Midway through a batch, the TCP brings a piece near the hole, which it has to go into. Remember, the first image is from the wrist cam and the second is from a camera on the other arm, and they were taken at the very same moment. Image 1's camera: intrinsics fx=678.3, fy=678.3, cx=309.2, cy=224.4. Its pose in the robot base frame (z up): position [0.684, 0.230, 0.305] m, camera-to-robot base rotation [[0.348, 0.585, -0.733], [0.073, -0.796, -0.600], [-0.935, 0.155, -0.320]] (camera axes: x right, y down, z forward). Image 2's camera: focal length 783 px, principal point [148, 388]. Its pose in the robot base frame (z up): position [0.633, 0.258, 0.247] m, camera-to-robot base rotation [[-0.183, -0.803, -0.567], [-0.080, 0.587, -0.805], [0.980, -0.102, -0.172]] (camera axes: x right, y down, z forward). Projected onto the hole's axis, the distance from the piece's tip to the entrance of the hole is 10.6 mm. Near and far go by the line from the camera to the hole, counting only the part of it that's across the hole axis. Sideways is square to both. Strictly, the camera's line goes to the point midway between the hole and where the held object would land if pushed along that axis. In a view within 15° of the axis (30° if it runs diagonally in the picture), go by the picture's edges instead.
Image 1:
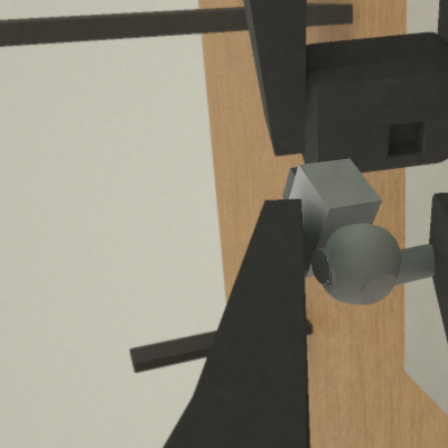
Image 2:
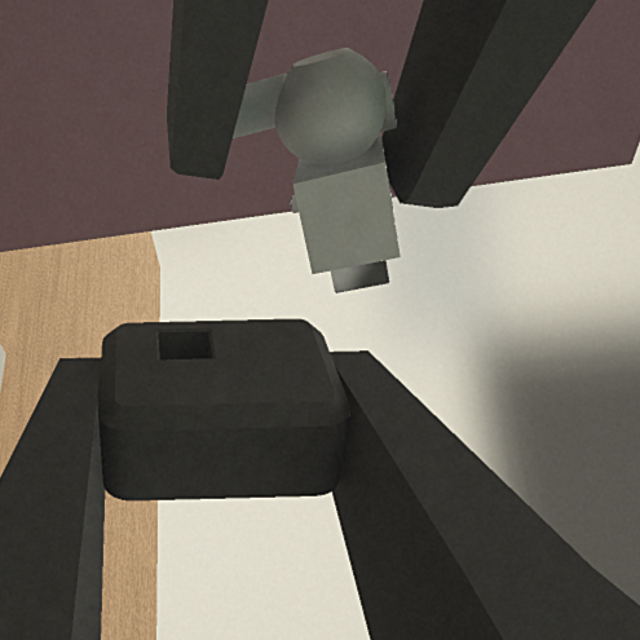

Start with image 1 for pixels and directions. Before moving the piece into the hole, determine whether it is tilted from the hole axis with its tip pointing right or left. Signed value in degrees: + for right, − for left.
-11
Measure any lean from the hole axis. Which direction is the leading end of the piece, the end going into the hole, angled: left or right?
left
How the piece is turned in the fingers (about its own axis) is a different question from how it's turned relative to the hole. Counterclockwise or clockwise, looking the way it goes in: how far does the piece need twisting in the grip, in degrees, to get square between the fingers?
counterclockwise, 17 degrees
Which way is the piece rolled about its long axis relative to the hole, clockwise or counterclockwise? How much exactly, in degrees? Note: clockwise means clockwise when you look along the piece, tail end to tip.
Clockwise, 13°
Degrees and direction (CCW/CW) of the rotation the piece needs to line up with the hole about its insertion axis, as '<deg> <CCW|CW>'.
13 CCW
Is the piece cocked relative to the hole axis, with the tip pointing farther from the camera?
No
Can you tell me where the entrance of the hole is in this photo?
[406, 139]
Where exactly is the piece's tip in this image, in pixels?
[301, 179]
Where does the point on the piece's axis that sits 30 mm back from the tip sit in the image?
[372, 282]
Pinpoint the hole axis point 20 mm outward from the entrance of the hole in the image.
[436, 189]
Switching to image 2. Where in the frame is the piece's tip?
[361, 279]
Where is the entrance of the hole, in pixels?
[184, 343]
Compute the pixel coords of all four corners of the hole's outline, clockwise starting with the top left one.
[158, 330], [208, 329], [212, 357], [159, 358]
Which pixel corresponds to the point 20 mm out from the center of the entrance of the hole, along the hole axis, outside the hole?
[186, 224]
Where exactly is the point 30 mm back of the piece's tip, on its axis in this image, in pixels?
[323, 71]
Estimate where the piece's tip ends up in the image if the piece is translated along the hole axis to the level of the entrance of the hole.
[352, 339]
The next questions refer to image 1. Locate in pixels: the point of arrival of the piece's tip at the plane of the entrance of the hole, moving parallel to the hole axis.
[293, 153]
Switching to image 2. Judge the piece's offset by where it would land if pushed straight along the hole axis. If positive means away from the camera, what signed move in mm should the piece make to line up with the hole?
-4.8 mm
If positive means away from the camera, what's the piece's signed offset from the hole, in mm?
+4.8 mm
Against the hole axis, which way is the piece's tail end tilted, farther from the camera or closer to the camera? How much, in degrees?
Farther, 7°
